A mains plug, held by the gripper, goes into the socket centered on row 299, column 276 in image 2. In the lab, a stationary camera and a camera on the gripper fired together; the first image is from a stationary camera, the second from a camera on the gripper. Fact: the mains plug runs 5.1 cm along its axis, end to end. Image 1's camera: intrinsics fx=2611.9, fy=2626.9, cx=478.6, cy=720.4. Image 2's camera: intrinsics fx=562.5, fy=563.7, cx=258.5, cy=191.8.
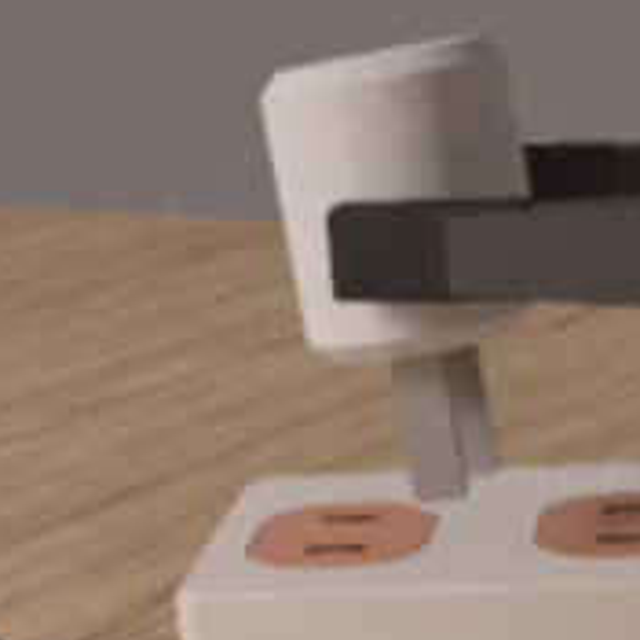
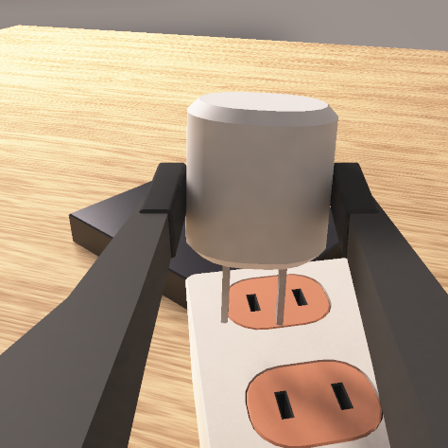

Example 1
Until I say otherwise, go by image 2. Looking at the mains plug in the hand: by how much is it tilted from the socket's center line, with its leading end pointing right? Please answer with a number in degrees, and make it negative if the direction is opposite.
-3
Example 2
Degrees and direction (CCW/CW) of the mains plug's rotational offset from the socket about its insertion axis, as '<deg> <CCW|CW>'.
11 CW
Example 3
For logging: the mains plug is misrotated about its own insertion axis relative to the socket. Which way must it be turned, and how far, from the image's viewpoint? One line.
counterclockwise 11 degrees
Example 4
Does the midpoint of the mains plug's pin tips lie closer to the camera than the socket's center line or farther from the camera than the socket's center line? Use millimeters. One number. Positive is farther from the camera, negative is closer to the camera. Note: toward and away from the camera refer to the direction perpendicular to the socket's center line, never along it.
-17.7
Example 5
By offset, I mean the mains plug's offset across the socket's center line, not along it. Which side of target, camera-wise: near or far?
Near.
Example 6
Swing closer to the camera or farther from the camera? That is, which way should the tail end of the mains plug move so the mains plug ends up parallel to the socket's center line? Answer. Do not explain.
Closer
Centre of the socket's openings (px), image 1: (343, 533)
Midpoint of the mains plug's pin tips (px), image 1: (458, 488)
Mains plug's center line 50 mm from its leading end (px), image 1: (381, 59)
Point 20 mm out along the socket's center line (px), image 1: (328, 375)
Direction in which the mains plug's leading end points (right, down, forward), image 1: [0.17, 0.95, 0.27]
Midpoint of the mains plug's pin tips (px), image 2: (252, 318)
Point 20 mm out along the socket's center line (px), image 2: (277, 234)
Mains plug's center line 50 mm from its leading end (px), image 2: (263, 104)
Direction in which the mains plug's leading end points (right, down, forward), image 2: [-0.05, 0.95, 0.32]
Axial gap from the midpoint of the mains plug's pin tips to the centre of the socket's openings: 7.9 mm
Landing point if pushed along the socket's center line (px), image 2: (252, 344)
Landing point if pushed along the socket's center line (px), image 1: (463, 552)
